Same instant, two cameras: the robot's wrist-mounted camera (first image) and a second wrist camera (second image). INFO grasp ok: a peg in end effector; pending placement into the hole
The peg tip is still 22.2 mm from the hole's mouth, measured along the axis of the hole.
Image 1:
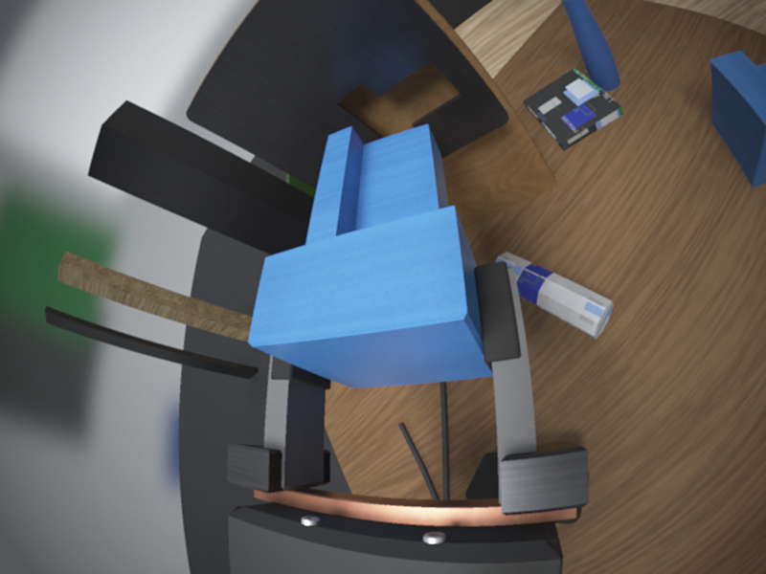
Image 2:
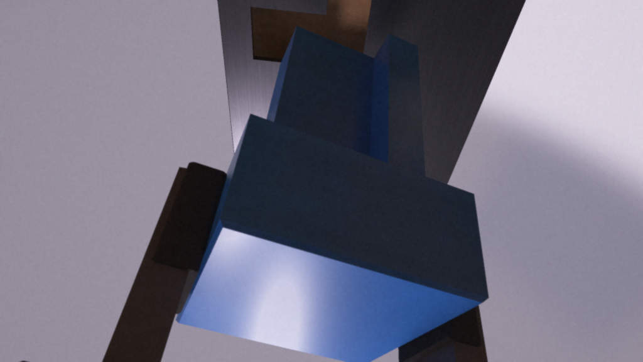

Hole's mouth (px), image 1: (407, 105)
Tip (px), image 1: (391, 153)
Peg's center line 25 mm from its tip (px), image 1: (391, 191)
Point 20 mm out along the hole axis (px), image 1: (409, 129)
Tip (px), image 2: (339, 67)
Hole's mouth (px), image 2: (308, 40)
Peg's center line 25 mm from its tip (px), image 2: (334, 113)
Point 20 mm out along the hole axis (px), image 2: (302, 68)
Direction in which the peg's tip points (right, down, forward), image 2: [0.10, -0.78, 0.62]
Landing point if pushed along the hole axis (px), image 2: (342, 35)
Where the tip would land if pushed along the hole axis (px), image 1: (390, 125)
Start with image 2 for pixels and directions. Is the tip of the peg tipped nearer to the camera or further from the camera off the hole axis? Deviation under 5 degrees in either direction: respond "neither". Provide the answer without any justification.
neither
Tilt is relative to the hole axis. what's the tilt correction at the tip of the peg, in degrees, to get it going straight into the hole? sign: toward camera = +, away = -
-3.4°
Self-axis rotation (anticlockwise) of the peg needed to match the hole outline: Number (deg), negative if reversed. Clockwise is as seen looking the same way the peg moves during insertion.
18.7
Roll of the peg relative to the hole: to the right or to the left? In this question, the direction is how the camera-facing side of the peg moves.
Right
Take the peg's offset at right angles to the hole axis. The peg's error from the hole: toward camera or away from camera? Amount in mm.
Toward camera, 4.5 mm.
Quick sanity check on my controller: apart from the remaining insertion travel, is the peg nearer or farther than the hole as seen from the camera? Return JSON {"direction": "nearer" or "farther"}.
{"direction": "nearer"}
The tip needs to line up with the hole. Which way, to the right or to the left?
Left
